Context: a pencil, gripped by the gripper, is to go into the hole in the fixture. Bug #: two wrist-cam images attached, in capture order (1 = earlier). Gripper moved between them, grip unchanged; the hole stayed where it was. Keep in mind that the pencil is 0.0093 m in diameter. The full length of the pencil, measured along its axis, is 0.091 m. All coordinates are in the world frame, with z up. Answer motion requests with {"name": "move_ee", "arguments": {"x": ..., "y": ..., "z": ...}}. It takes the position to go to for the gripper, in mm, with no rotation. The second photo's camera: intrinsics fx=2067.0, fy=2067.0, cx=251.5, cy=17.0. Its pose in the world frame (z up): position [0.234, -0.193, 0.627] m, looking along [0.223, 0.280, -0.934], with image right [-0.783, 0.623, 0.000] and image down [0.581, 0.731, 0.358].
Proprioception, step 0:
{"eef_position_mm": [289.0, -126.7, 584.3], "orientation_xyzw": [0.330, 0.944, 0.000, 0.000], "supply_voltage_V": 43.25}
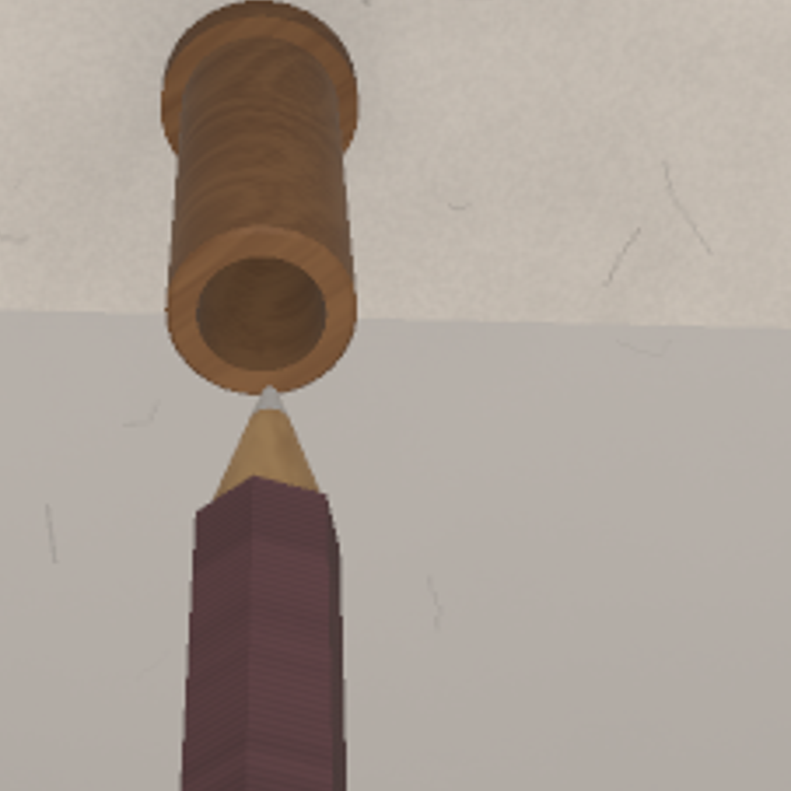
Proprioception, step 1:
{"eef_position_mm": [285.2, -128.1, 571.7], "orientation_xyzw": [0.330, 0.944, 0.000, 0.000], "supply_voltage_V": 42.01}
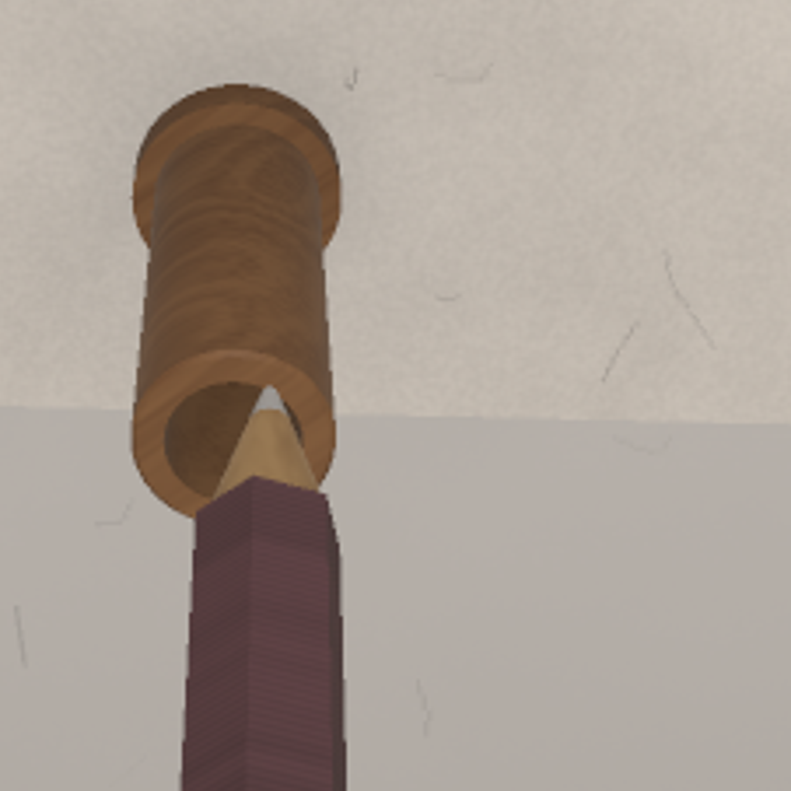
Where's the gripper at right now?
[285.2, -128.1, 571.7]
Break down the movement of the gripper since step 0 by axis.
[-3.8, -1.4, -12.6]
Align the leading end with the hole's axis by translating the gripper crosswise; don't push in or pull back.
{"name": "move_ee", "arguments": {"x": 293.0, "y": -122.3, "z": 571.7}}
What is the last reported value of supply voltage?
42.01 V
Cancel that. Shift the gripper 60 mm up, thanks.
{"name": "move_ee", "arguments": {"x": 285.2, "y": -128.1, "z": 631.7}}
